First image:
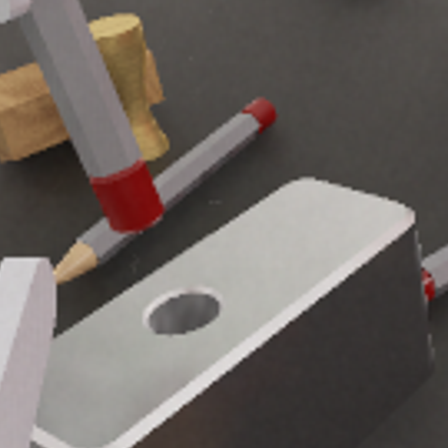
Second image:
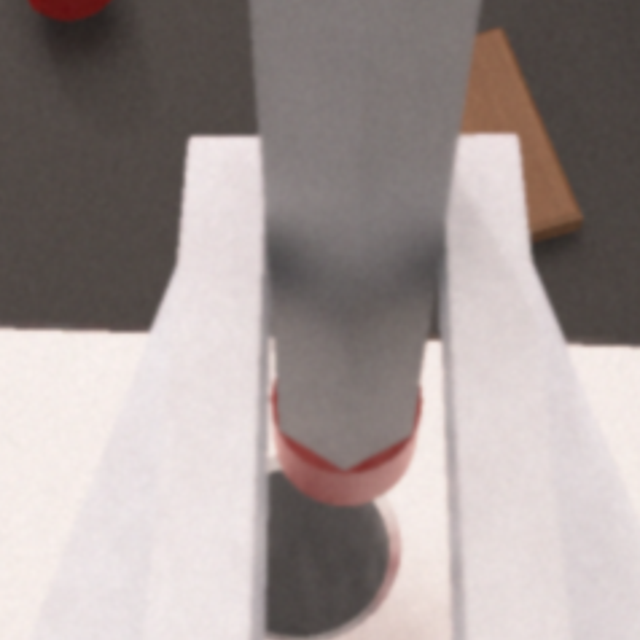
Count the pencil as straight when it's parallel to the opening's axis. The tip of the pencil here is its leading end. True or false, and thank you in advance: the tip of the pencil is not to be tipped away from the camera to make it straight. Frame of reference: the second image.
True
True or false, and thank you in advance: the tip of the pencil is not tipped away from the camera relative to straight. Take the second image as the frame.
False
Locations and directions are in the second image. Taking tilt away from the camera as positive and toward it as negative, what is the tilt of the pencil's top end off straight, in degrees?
-10°
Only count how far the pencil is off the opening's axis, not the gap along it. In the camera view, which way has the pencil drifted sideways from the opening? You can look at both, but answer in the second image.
To the right
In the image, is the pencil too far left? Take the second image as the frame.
No
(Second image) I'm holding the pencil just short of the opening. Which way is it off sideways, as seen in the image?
Right.
